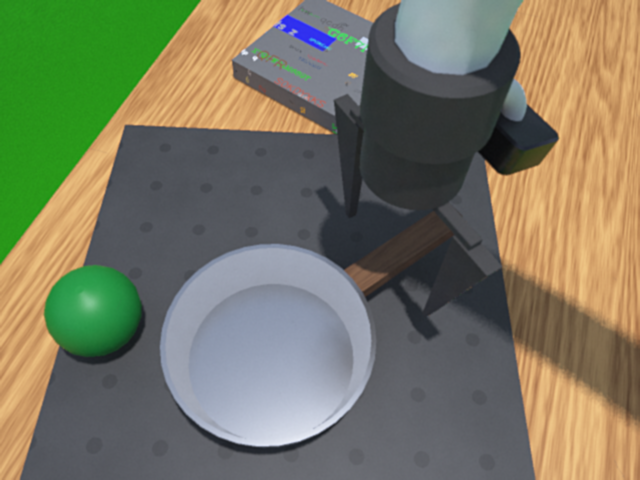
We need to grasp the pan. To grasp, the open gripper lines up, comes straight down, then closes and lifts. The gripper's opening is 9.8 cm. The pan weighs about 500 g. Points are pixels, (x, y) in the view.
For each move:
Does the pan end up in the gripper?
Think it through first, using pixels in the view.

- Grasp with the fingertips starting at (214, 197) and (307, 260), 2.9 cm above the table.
Way in: a finger hits the pan at (311, 252).
Answer: No
